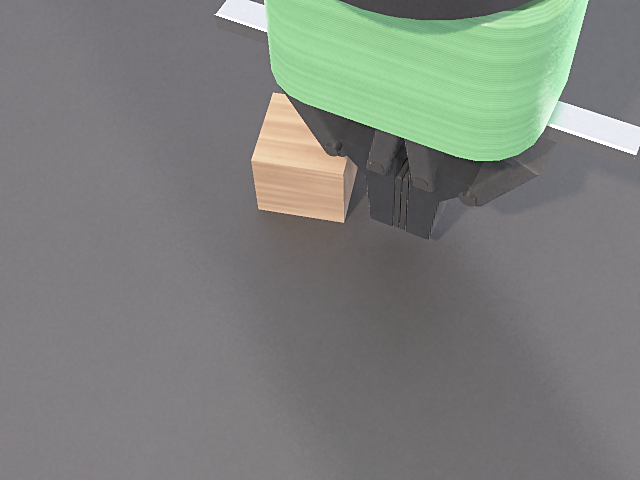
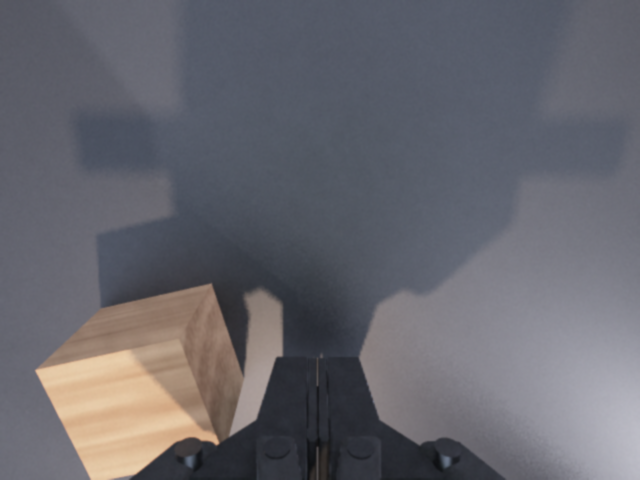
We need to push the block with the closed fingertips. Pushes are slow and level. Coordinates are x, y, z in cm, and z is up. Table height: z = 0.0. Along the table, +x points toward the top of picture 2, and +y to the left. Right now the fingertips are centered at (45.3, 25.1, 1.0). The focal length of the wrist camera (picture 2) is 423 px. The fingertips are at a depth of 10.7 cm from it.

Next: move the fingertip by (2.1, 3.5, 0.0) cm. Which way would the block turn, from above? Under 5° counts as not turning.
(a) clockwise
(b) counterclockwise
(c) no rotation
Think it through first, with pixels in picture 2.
The push goes from (317, 382) to (171, 307).
In picture 2, it goes mostly left.
The center of mass is at (156, 375). Projected to the push's height, it's at (161, 367).
The push's line passes above the center of mass.
Pushing left, above the center of mass, turns it counterclockwise.
Answer: b

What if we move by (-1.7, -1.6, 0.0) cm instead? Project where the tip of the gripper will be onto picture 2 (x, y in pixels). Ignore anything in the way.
(378, 436)

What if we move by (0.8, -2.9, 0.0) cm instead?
(433, 353)
